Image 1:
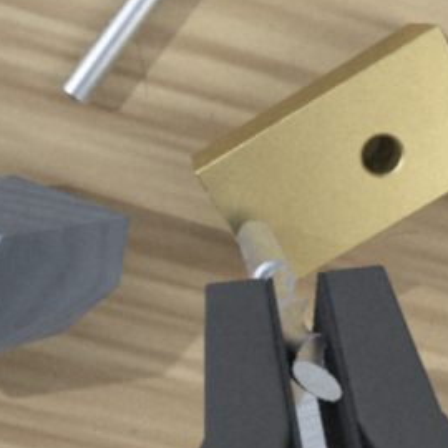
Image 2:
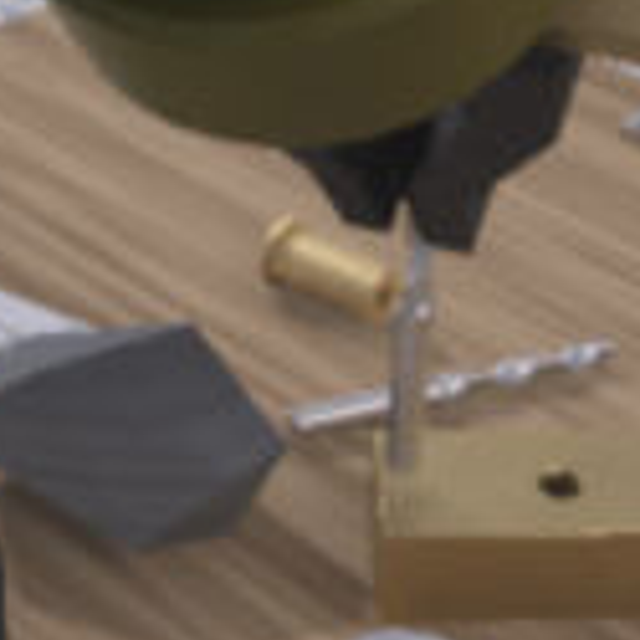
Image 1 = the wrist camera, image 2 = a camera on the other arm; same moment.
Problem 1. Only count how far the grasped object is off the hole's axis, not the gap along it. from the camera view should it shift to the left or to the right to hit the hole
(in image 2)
to the right

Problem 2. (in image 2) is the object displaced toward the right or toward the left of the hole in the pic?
toward the left

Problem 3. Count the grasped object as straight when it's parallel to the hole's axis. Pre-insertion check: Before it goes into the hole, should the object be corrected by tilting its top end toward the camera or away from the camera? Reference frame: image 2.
Its top end should be tilted 2.1° toward the camera.

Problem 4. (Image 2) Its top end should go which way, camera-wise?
Toward the camera.
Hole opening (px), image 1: (382, 155)
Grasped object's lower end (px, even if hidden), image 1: (254, 236)
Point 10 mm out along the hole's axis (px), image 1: (395, 164)
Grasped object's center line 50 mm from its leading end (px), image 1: (288, 314)
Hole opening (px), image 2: (560, 483)
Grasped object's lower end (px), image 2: (401, 465)
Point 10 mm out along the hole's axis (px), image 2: (567, 438)
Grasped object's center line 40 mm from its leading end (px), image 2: (419, 264)
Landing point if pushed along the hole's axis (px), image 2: (400, 482)
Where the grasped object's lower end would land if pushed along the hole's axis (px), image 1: (252, 231)
